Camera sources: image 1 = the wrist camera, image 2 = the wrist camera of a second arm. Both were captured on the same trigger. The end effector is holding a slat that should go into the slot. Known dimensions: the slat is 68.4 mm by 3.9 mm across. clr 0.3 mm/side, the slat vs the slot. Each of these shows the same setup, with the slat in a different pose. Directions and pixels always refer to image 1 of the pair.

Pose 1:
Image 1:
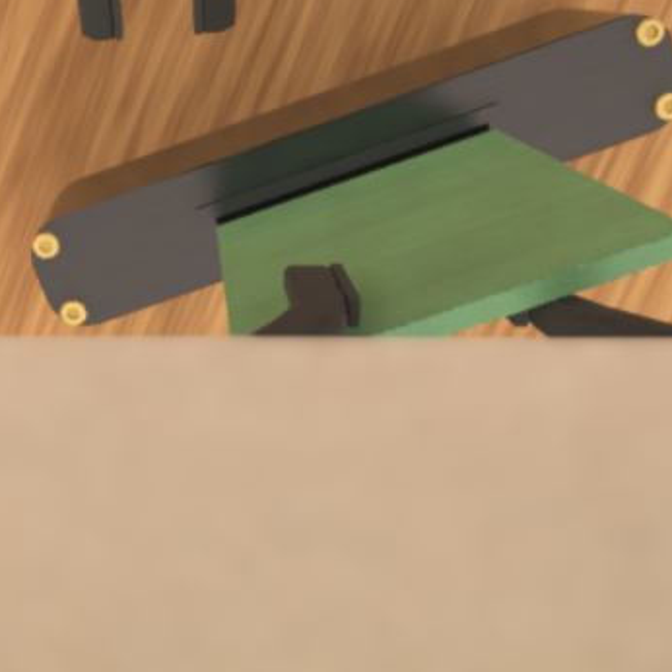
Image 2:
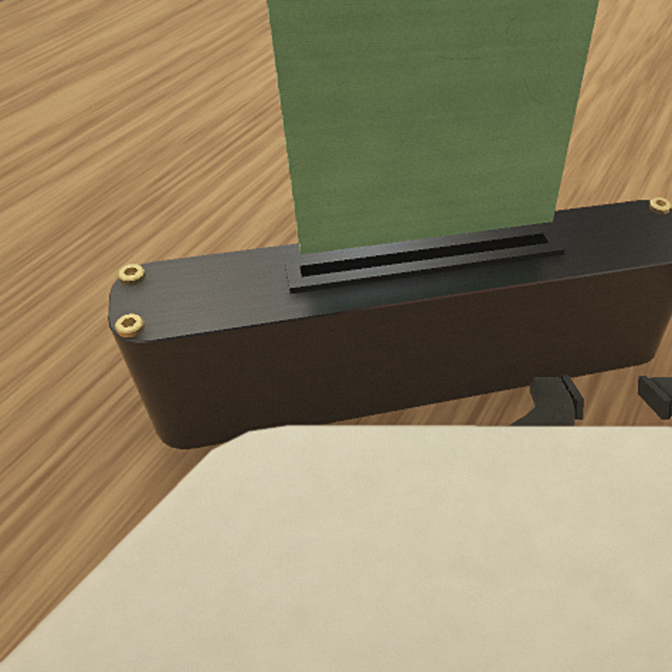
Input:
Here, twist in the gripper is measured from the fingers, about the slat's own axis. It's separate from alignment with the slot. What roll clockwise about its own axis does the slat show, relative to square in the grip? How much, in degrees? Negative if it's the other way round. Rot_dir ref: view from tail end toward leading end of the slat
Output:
-19.9

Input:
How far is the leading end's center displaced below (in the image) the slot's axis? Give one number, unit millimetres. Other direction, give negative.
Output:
0.1

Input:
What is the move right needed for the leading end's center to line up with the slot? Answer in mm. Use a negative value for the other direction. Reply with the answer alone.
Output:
0.2
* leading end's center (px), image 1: [356, 186]
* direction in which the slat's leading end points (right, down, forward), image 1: [-0.01, -0.23, 0.97]

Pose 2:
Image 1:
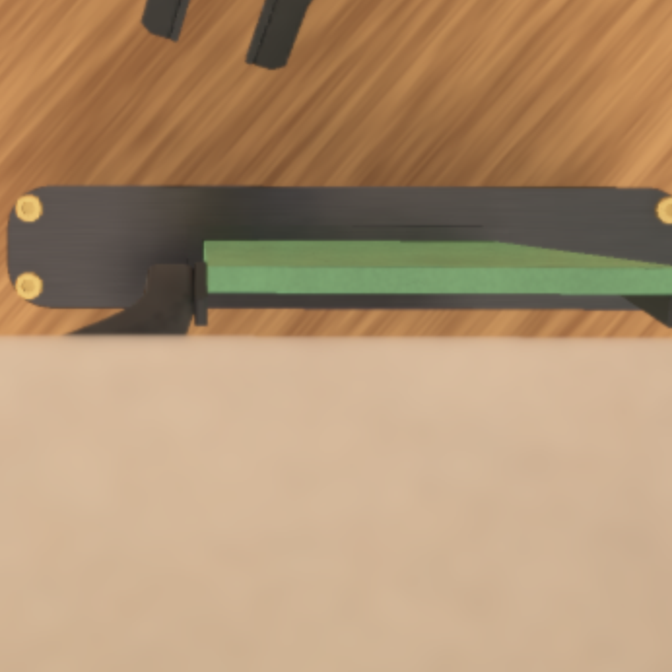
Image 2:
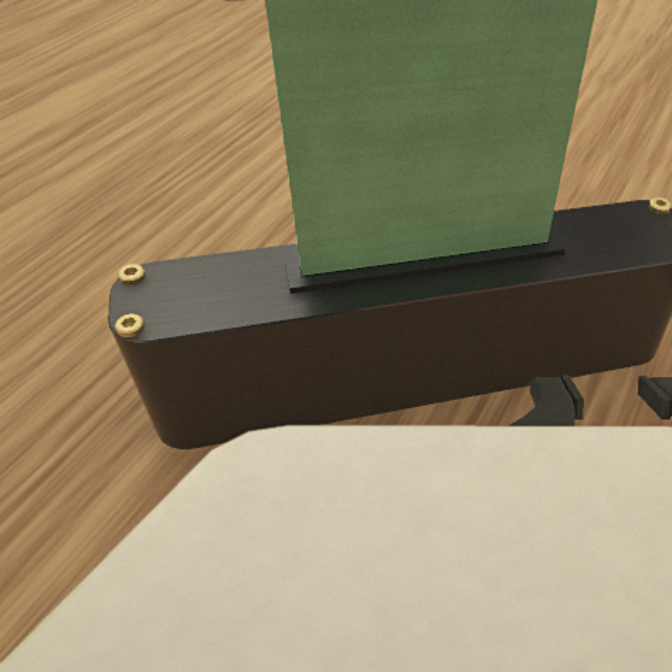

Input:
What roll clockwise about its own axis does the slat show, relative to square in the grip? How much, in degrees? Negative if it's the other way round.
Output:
0.0

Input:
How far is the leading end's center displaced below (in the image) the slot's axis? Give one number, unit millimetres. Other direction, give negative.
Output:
-0.2

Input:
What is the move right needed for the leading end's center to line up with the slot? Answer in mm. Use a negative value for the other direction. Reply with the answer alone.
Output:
-0.2
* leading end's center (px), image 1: [348, 249]
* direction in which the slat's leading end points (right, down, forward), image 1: [0.01, -0.01, 1.00]

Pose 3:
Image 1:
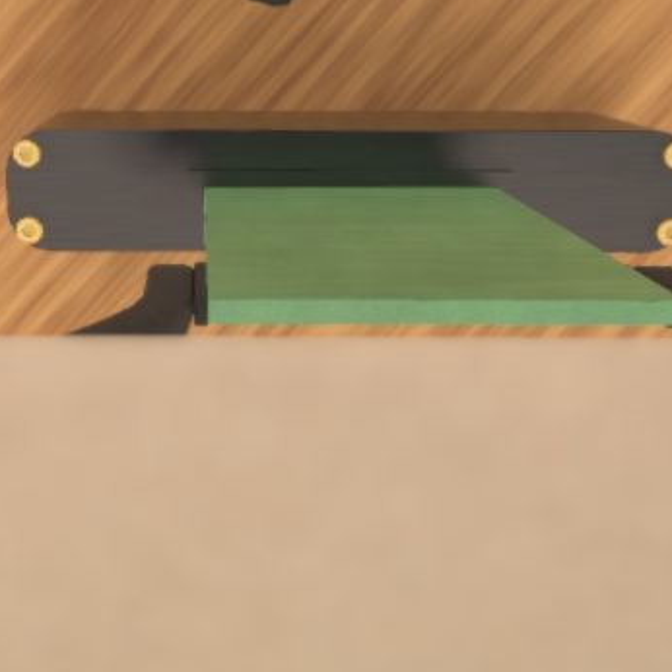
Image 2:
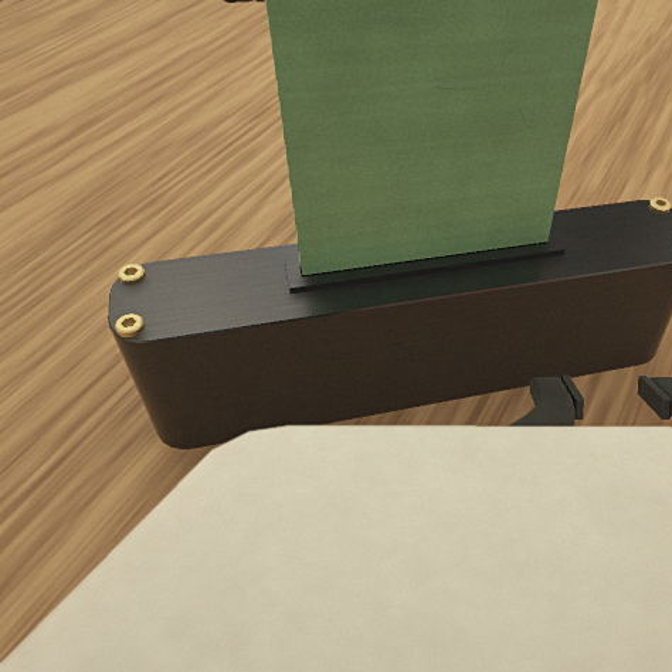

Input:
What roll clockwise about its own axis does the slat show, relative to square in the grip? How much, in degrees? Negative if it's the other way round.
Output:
0.0

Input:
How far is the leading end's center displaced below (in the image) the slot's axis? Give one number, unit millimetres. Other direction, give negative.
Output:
0.0

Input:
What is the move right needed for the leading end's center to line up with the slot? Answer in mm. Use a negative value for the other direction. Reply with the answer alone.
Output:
0.0
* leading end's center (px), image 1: [349, 195]
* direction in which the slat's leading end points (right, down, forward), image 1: [0.01, -0.20, 0.98]
